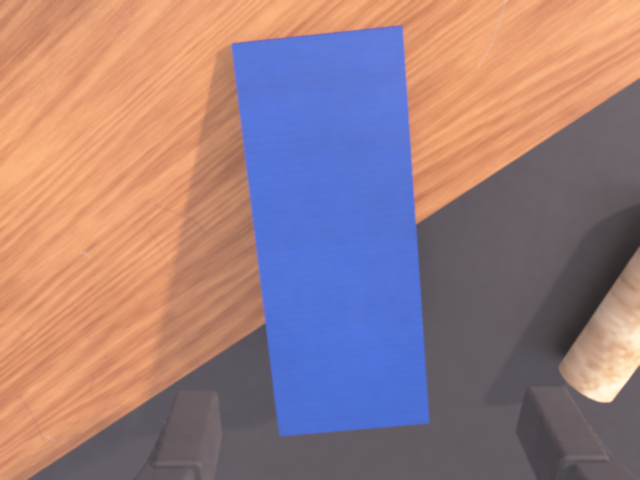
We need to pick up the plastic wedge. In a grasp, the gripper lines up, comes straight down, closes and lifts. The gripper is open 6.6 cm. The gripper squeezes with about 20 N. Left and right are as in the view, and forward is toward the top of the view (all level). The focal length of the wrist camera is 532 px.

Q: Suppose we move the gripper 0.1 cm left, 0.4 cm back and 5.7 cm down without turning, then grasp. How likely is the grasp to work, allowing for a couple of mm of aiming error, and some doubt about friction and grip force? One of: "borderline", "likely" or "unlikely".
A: likely
